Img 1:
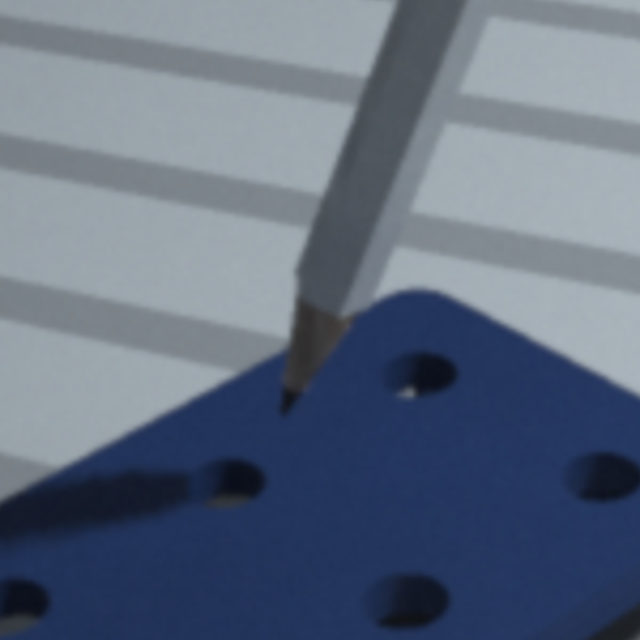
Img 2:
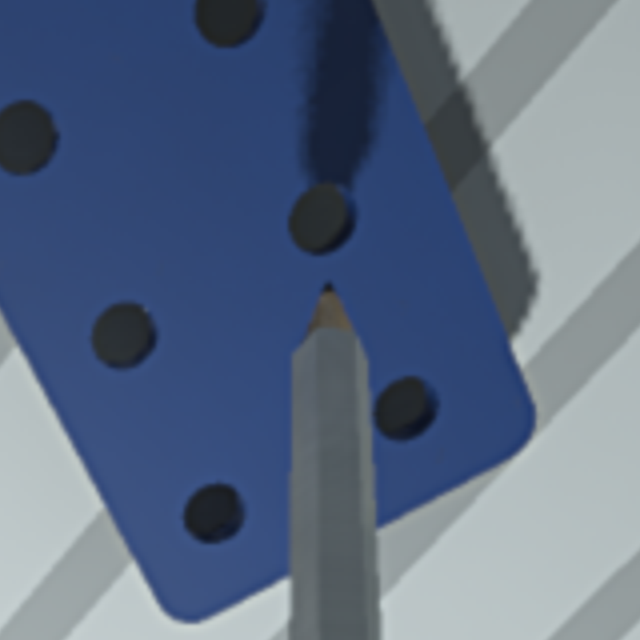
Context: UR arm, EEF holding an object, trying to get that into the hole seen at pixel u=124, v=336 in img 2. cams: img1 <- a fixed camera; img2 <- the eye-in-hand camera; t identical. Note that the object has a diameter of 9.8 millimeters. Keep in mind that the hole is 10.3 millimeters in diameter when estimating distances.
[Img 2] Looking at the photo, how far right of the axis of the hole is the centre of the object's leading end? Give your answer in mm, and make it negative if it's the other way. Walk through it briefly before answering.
Leading end at [328, 284], hole at [124, 336]
Gap along the axis ≈ 9.7 mm
Pushed straight in, it lands at [309, 274]
Its miss has a component of 179.0 px right
Scale that way ≈ 6.56 px/mm
Offset = 179.0 / 6.56 = 27.3 mm
So: +27.3
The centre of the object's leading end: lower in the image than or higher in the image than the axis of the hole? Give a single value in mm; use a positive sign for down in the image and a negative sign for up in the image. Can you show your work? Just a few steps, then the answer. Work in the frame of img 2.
Leading end at [328, 284], hole at [124, 336]
Gap along the axis ≈ 9.7 mm
Pushed straight in, it lands at [309, 274]
Its miss has a component of 61.5 px up in the image
Scale that way ≈ 6.79 px/mm
Offset = 61.5 / 6.79 = 9.1 mm
So: -9.1
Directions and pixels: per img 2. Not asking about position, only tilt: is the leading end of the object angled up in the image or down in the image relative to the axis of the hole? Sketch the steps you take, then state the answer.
Leading end at [328, 284]
50 mm back along its center line: [332, 475]
If it were straight, that would be at [453, 352]
The difference has a component of 132.3 px down in the image
At about 8.48 px/mm, that's 132.3 / 8.48 = 15.6 mm
Its rear end leans asin(15.6 / 50) = 18° that way, so its leading end points up in the image
So: Up
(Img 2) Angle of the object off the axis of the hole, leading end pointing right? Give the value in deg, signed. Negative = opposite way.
+12
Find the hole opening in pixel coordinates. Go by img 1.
[405, 601]
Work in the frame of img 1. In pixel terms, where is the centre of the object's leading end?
[283, 413]
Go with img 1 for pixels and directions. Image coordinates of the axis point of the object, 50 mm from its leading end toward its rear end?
[407, 98]
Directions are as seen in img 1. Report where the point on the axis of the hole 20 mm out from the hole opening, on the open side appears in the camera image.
[396, 460]
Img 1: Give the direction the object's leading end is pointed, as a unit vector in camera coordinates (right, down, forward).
[-0.30, 0.72, 0.63]
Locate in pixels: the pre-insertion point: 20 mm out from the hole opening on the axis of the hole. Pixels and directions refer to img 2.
[148, 362]
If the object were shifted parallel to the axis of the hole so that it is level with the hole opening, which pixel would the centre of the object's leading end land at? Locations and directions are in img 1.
[289, 477]
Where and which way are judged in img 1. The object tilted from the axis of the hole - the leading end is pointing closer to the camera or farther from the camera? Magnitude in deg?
Farther, 10°
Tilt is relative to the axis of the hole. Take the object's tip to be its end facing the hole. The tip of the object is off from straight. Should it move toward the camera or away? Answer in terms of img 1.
toward
